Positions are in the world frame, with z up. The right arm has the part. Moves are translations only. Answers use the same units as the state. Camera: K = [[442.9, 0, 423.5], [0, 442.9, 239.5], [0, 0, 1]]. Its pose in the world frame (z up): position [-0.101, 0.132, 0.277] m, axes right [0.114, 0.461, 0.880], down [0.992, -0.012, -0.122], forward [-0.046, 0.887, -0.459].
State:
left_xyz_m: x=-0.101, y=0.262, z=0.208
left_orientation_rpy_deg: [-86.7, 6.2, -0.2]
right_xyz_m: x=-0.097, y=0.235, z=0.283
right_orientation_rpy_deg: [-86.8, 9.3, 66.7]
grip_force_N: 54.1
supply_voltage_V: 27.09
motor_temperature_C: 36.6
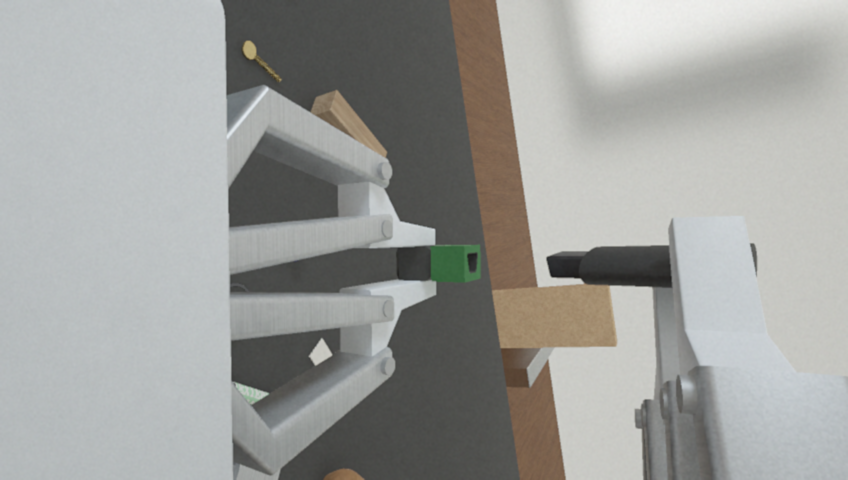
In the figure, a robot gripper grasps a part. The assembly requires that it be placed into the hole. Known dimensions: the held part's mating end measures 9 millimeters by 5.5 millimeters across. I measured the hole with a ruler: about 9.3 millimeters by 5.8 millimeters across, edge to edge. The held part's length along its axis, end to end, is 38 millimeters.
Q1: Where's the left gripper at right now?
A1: x=-0.101, y=0.262, z=0.208

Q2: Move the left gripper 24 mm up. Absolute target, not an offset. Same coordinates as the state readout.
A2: x=-0.101, y=0.262, z=0.232

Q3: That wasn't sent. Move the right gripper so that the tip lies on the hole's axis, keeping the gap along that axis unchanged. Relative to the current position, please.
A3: x=0.001, y=0.019, z=-0.001
